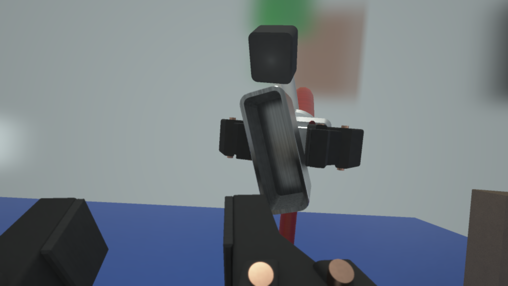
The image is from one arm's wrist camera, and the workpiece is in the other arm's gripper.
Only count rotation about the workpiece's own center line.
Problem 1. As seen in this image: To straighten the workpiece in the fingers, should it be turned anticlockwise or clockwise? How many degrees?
Clockwise, 18°
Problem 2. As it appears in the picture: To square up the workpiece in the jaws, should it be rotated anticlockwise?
No
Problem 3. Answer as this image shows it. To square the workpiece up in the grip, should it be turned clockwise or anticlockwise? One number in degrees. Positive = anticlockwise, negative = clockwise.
-18
